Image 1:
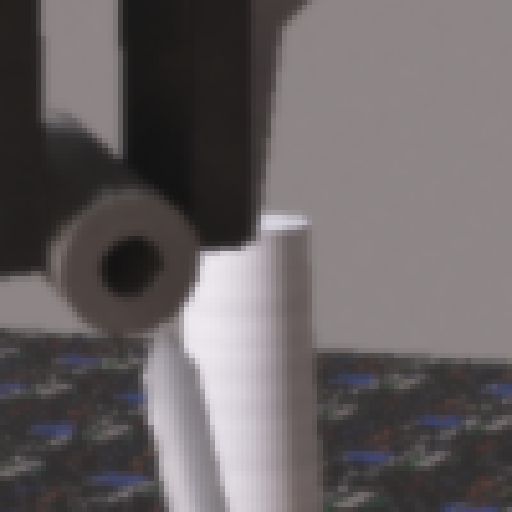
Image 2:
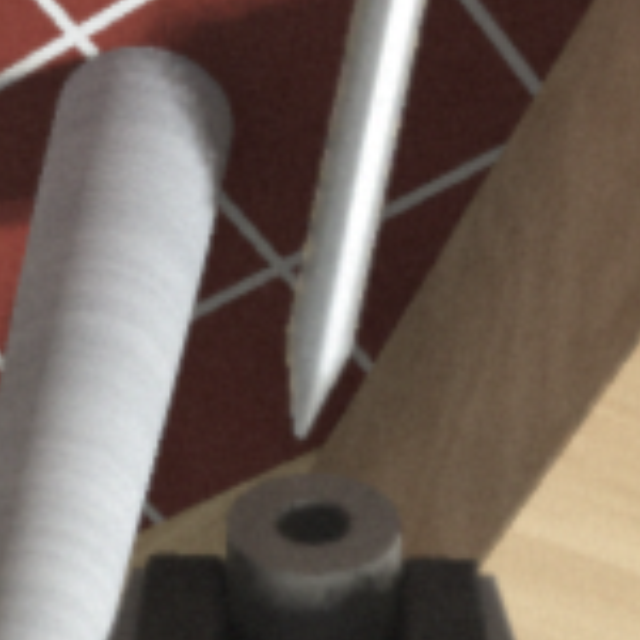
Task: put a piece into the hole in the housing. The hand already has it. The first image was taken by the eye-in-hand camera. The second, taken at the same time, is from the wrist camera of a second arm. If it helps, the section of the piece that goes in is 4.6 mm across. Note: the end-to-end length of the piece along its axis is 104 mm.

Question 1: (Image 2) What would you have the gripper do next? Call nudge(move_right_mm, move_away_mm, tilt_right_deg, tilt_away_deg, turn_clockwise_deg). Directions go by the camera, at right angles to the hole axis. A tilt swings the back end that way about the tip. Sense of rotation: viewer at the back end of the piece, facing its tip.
nudge(1.0, -3.9, -11, -16, 0)
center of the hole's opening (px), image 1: [131, 267]
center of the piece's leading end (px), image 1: [162, 326]
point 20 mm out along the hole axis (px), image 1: [206, 343]
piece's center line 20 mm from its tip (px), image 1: [191, 474]
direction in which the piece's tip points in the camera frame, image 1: [-0.18, -0.62, 0.76]
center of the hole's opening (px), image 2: [313, 522]
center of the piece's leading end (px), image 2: [299, 435]
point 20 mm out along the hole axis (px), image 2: [315, 274]
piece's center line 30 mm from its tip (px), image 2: [385, 22]
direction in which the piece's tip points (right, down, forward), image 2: [-0.19, 0.96, 0.21]
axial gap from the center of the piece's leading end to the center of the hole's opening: 4.8 mm
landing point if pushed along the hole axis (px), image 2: [299, 491]
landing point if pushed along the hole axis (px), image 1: [145, 308]
